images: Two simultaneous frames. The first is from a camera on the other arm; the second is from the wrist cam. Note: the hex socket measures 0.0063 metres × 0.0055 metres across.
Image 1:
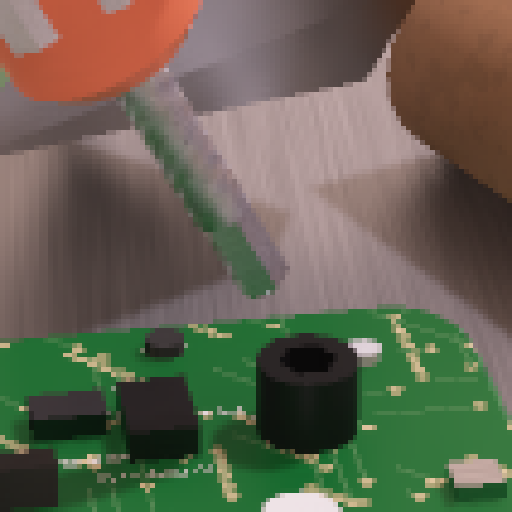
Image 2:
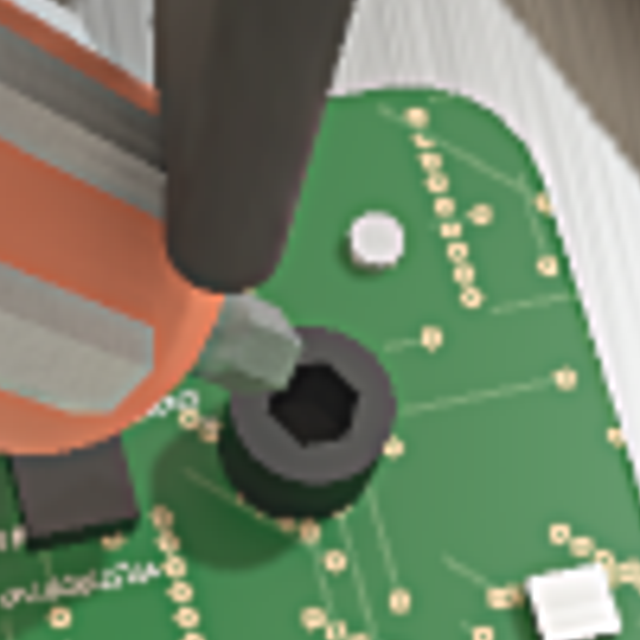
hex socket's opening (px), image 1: [308, 359]
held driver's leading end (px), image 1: [265, 281]
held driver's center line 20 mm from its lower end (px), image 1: [177, 140]
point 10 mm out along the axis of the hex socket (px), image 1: [309, 273]
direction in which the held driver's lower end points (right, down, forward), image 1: [0.42, 0.77, 0.48]
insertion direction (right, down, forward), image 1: [-0.01, 0.94, 0.33]
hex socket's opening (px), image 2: [313, 403]
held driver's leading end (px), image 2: [260, 352]
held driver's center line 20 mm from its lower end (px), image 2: [144, 300]
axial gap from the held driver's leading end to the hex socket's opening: 9 mm
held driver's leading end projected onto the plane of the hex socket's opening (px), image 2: [244, 404]
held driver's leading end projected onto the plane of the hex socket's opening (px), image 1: [265, 359]
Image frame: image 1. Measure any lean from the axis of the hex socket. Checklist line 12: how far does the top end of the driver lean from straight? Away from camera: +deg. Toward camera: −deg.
-12°
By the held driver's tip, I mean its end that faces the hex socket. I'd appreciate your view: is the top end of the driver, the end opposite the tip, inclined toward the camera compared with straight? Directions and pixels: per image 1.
Yes
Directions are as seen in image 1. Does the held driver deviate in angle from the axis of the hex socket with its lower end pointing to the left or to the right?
right
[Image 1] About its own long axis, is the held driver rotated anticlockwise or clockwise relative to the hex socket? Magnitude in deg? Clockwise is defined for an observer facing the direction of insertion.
clockwise, 11°
